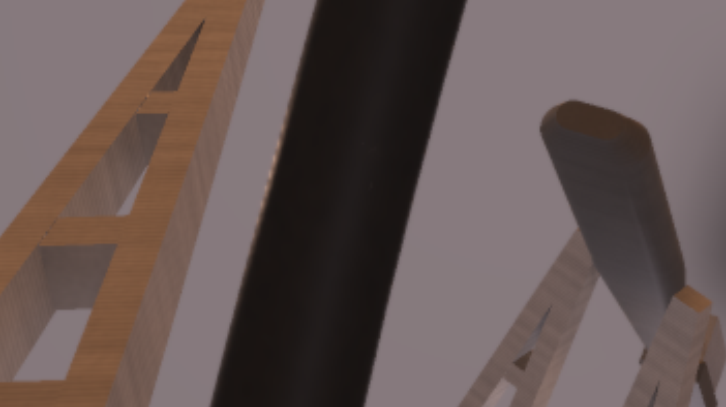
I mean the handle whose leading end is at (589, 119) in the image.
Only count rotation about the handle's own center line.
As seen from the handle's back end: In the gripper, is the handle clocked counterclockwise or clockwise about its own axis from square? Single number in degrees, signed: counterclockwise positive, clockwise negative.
-16
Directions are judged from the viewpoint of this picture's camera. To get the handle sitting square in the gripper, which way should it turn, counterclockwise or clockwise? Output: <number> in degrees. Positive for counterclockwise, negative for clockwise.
-16
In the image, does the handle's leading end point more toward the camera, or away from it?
Toward
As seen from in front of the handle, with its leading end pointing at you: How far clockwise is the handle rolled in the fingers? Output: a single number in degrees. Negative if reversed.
-16
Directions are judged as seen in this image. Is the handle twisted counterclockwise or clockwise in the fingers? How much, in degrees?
16° counterclockwise
